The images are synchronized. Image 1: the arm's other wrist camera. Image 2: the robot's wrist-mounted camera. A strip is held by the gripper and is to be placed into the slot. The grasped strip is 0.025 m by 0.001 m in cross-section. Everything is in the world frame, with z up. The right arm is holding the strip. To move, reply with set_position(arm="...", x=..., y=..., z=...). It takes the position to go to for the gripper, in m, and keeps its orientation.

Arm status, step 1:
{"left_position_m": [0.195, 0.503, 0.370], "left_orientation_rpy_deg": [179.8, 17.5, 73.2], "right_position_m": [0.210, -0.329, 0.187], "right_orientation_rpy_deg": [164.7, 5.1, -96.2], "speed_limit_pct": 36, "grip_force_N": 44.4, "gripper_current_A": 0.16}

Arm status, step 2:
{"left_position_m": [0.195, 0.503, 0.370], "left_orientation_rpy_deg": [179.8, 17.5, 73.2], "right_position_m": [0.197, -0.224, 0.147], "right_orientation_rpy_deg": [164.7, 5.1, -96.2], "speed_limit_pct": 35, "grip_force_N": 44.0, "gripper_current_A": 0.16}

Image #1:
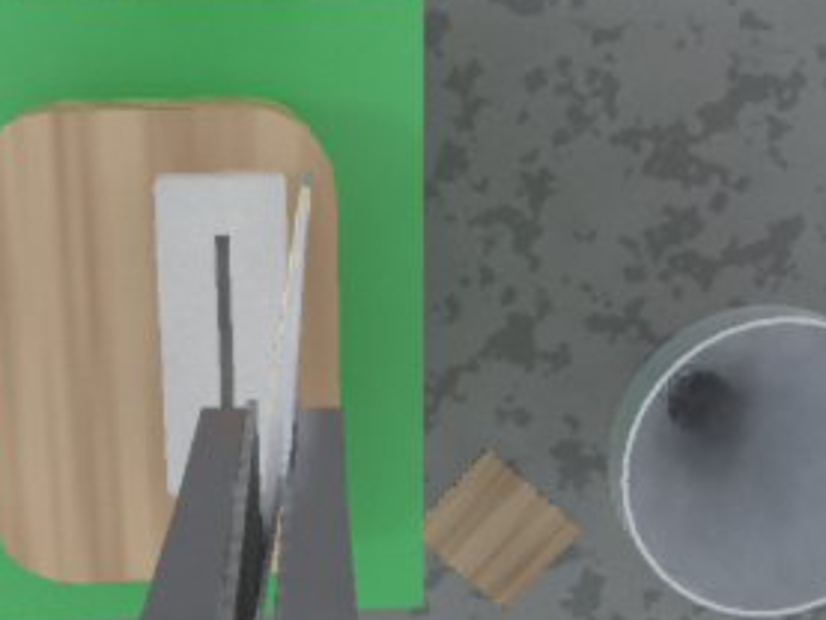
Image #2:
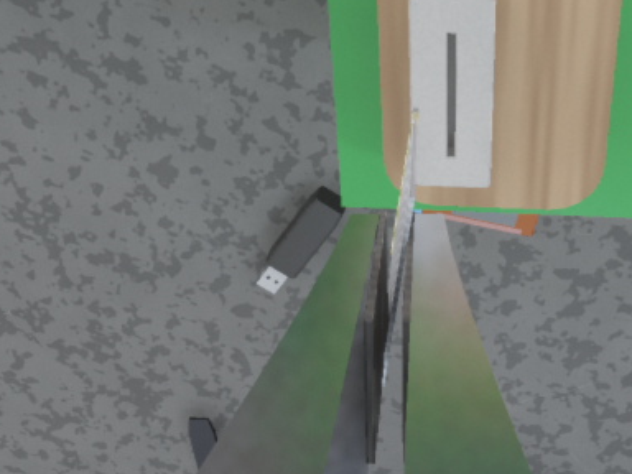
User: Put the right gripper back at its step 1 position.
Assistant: set_position(arm="right", x=0.210, y=-0.329, z=0.187)
